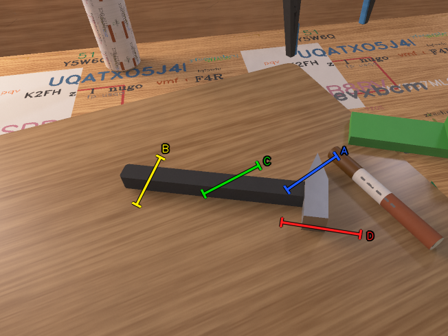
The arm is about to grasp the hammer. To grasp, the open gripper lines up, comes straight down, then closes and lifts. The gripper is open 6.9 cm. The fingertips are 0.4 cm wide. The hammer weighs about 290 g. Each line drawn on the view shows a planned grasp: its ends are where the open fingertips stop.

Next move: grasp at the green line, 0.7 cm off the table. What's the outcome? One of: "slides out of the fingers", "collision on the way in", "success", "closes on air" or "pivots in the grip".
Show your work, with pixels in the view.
Open fingertips: [203, 193] and [258, 165]
Way in: clear.
The fingers overlap it by 1.0 cm from their tips.
Width at the pads: 2.7 cm
Once gripped, the pads press on it about 30° from head-on.
Weight: about 290 g
Center of mass: [301, 194], 8.4 cm horizontally from the middle of where it's gripped
That's more twist than the pads can resist.
Answer: pivots in the grip
